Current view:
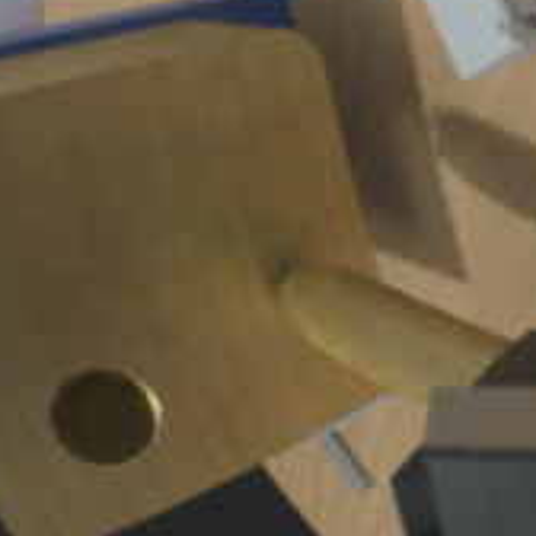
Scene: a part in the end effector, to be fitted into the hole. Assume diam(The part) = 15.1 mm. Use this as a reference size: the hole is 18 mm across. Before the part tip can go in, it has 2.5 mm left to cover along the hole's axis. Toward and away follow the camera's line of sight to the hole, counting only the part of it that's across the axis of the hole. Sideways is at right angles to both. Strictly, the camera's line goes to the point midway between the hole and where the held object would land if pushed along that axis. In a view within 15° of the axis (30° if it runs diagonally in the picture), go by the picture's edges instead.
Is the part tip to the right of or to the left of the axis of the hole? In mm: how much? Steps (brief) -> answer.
Leading end at (301, 287), hole at (105, 420)
Gap along the axis ≈ 2.5 mm
Pushed straight in, it lands at (294, 283)
Its miss has a component of 231.8 px right
Scale that way ≈ 5.56 px/mm
Offset = 231.8 / 5.56 = 41.7 mm
Answer: 41.7 mm right
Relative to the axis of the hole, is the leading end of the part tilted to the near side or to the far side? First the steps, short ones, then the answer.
If it were straight, the part would be seen about 33° from end-on
It's seen about 48° from end-on
Its back end leans 48 - 33 = 15° to the far side, so its leading end points to the near side
Answer: near side
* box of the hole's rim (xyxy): [52, 371, 157, 467]
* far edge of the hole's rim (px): (144, 452)
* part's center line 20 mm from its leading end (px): (387, 334)
